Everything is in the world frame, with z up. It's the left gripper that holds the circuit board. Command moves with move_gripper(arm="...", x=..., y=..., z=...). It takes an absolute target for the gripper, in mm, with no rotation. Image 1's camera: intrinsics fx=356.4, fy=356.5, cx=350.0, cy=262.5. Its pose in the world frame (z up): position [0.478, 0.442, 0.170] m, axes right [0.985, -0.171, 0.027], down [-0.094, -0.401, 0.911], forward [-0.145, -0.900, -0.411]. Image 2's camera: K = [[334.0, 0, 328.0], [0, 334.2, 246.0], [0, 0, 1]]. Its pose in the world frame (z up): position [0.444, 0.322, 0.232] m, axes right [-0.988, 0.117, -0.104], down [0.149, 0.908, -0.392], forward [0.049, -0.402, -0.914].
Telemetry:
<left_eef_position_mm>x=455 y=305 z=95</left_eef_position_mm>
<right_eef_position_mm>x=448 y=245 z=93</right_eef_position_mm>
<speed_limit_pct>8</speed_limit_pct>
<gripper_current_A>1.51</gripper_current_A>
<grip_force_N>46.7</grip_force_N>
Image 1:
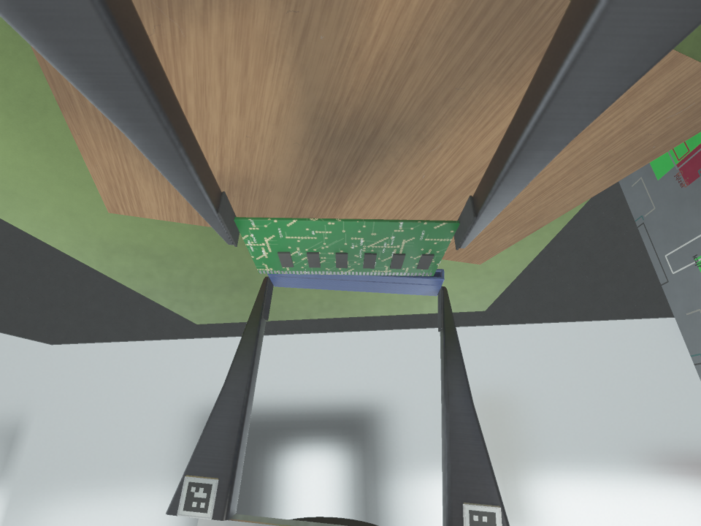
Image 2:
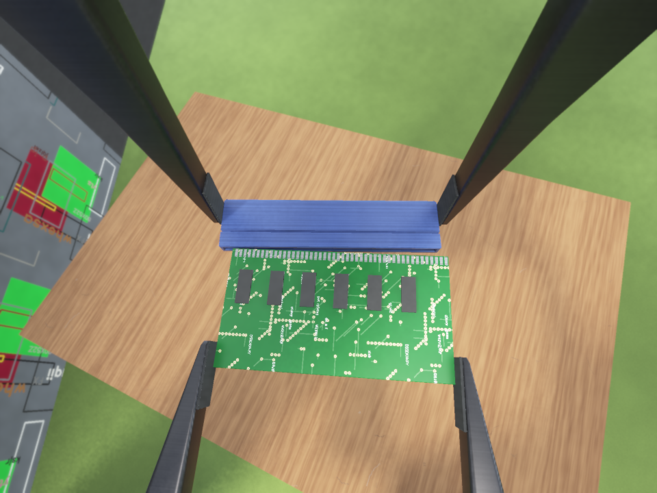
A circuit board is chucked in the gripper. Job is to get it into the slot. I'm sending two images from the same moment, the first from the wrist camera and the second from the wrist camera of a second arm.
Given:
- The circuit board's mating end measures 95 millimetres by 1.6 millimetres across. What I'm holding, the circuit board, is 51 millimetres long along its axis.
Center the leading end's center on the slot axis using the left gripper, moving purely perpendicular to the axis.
move_gripper(arm="left", x=459, y=304, z=91)
